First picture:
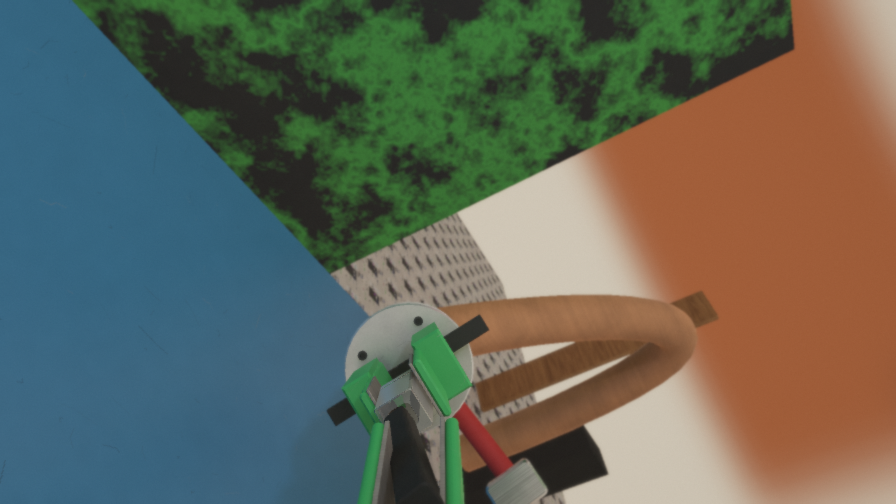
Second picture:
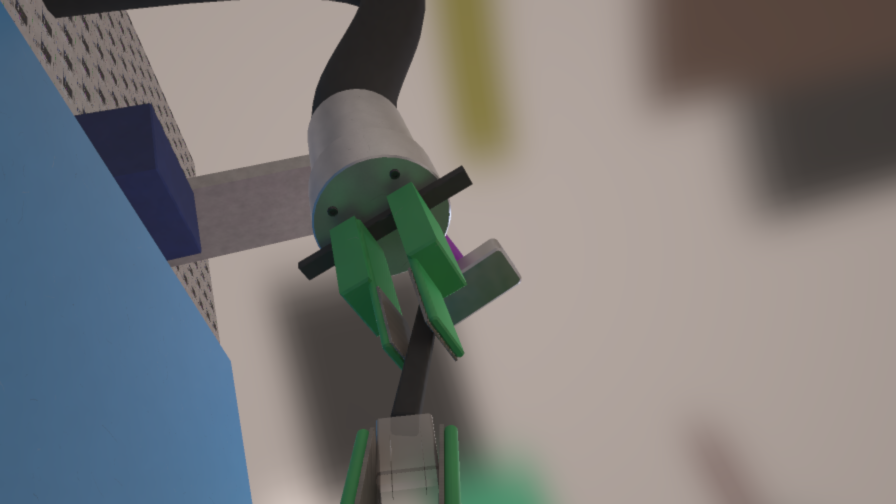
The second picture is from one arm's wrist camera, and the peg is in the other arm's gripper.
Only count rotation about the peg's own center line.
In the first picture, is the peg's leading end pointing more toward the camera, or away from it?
Away

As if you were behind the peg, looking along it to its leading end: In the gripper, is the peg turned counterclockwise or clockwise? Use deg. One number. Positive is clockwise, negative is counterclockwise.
-32

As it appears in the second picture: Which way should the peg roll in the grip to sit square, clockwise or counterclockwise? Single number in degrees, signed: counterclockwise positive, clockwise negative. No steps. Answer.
32

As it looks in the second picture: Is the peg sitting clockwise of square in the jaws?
Yes

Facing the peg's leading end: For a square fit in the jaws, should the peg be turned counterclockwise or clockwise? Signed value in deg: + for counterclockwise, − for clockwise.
32
